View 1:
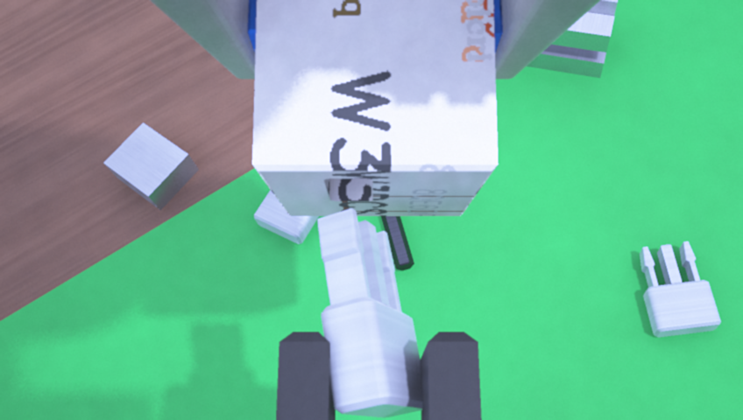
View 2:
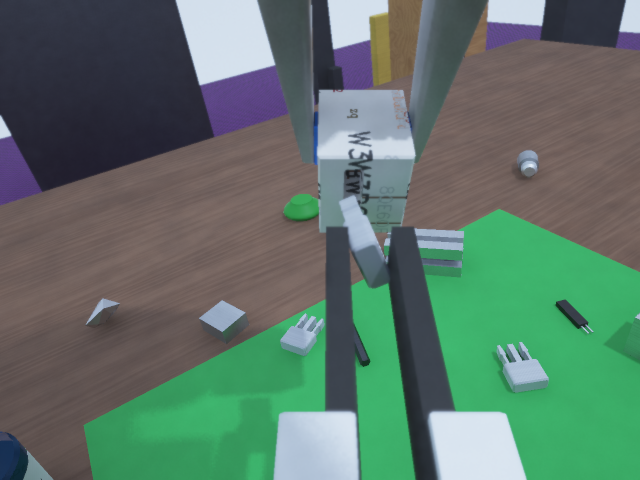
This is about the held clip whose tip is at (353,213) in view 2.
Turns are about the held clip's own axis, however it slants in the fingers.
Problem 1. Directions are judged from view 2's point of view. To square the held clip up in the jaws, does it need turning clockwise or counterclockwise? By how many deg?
Clockwise, 22°

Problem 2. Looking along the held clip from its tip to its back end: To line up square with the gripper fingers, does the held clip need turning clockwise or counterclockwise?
Counterclockwise

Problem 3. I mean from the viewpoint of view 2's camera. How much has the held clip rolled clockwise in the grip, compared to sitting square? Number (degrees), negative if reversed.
-22

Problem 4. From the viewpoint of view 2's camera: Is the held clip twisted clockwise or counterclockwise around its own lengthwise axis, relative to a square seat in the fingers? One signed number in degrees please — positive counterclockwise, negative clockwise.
+22
